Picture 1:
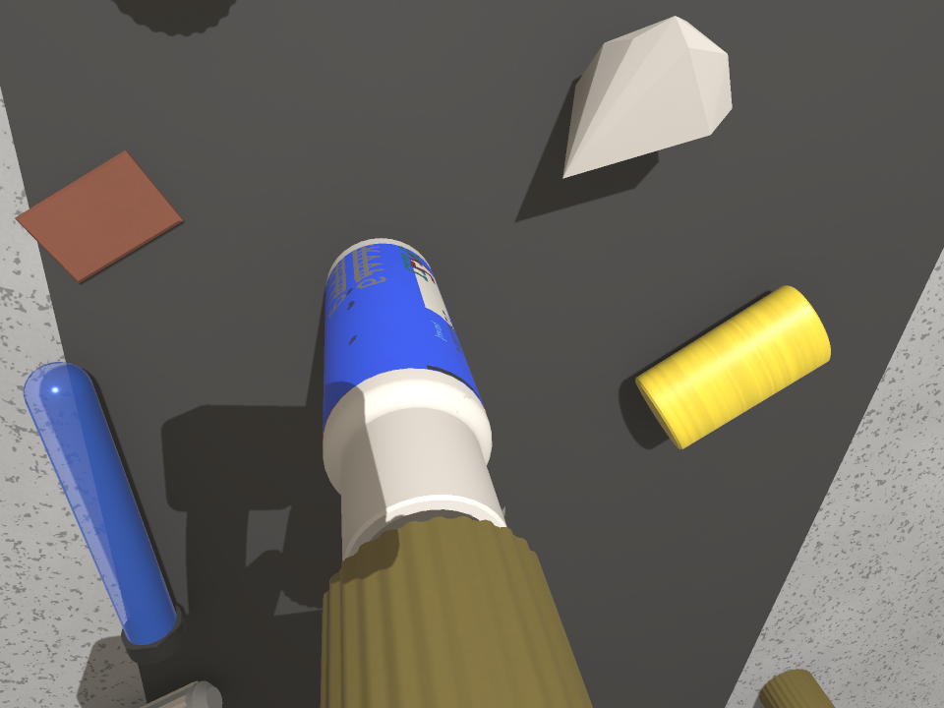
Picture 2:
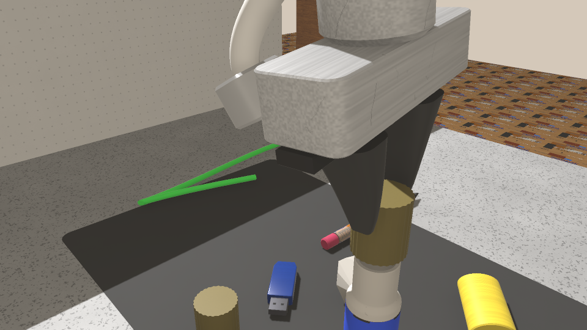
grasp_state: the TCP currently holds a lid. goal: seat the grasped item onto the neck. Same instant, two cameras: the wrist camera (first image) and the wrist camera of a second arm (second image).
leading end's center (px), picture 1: (435, 599)
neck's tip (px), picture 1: (429, 562)
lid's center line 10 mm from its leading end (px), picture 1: (449, 677)
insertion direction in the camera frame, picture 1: [-0.19, -0.48, 0.86]
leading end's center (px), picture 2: (378, 248)
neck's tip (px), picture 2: (377, 258)
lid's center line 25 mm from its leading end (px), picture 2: (382, 201)
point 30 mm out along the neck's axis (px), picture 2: (382, 203)
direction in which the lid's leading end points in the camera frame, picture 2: [0.00, 0.90, 0.43]
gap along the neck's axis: 5.8 mm
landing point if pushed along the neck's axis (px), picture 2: (377, 258)
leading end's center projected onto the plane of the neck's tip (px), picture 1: (429, 562)

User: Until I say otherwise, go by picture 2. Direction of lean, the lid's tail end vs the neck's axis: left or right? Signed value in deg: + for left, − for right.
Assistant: 0

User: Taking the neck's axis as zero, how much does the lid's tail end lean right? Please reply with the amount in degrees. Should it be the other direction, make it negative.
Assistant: 0

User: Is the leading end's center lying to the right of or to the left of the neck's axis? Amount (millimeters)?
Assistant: left, 0.1 mm

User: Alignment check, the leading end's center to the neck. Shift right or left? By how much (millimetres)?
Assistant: right, 0.1 mm

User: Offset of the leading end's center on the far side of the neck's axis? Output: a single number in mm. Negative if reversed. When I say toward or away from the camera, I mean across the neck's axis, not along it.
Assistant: 0.0

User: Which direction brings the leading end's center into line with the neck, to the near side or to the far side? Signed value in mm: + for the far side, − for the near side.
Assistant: 0.0

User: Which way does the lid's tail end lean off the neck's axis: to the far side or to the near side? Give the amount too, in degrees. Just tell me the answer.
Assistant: 0°
